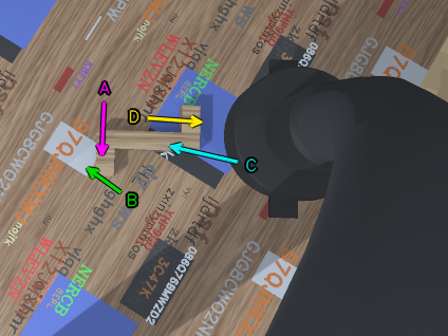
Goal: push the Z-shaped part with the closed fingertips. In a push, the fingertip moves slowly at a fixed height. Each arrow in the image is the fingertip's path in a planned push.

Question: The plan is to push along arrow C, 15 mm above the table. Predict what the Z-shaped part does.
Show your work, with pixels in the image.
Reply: The push goes from (236, 161) to (171, 146).
In the image, it goes mostly left.
The center of mass is at (147, 141).
The push's line passes through the center of mass.
Pushing left, through the center of mass, slides it with almost no turn.
Answer: It slides along with almost no turn.
